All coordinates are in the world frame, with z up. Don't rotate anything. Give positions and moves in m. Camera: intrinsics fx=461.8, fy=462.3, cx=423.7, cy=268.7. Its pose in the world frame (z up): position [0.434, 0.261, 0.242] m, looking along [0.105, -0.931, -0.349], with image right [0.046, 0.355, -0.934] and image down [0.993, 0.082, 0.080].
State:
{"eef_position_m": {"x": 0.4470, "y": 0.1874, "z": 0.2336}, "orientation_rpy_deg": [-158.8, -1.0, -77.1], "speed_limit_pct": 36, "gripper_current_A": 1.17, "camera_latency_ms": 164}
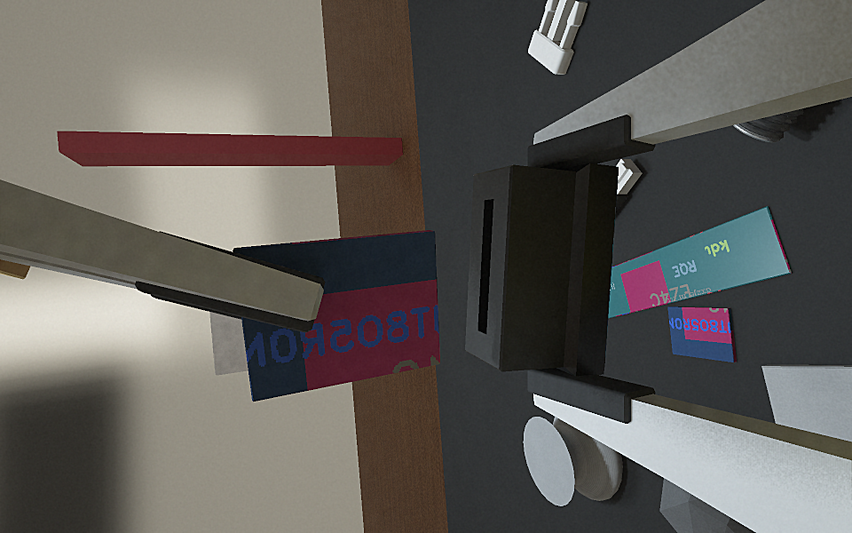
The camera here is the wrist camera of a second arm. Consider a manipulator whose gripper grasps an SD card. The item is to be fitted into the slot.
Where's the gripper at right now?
{"x": 0.4470, "y": 0.1874, "z": 0.2336}
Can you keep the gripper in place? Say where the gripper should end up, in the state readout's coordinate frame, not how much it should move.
{"x": 0.4470, "y": 0.1874, "z": 0.2336}
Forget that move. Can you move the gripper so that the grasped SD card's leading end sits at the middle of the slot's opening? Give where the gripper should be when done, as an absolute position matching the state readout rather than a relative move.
{"x": 0.4426, "y": 0.1838, "z": 0.2216}
